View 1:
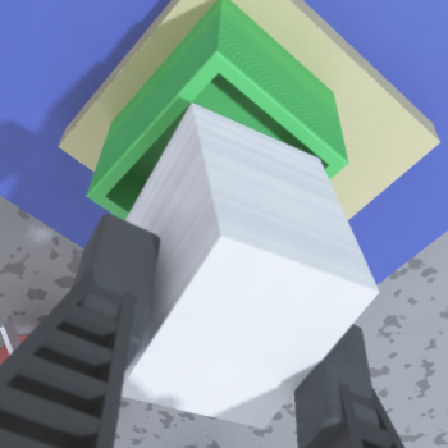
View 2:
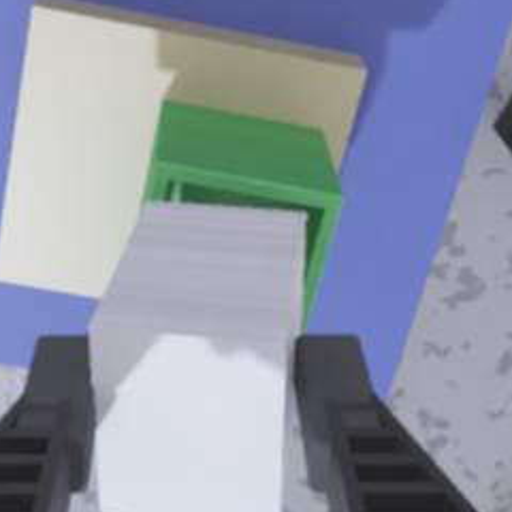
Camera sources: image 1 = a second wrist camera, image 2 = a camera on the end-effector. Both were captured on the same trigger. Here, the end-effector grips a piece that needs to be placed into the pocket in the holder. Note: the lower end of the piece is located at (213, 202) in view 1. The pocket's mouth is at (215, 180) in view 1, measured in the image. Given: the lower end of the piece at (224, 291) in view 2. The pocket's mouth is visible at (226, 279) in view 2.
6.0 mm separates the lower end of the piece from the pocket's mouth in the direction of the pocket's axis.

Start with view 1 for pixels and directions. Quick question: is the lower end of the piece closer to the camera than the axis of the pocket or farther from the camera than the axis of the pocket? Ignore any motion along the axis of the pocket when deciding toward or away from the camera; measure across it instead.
Farther

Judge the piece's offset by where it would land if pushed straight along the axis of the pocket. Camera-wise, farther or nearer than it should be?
Farther

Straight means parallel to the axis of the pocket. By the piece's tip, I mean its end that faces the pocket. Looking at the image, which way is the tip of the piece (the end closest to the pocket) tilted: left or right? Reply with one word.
left

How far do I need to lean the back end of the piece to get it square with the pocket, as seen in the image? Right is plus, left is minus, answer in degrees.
-9.9°

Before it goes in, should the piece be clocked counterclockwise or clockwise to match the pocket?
clockwise

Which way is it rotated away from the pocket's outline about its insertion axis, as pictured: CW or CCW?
CCW

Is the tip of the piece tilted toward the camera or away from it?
toward
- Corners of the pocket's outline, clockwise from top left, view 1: (218, 72), (329, 165), (212, 270), (104, 196)
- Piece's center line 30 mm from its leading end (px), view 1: (237, 312)
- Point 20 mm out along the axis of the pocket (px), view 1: (210, 241)
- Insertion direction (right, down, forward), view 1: [0.00, -0.60, 0.80]
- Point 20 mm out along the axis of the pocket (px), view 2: (230, 342)
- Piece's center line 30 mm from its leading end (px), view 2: (195, 402)
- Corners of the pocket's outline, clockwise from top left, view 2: (168, 179), (325, 208), (279, 371), (133, 346)
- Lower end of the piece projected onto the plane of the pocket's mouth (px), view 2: (223, 274)
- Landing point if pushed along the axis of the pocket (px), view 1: (214, 186)
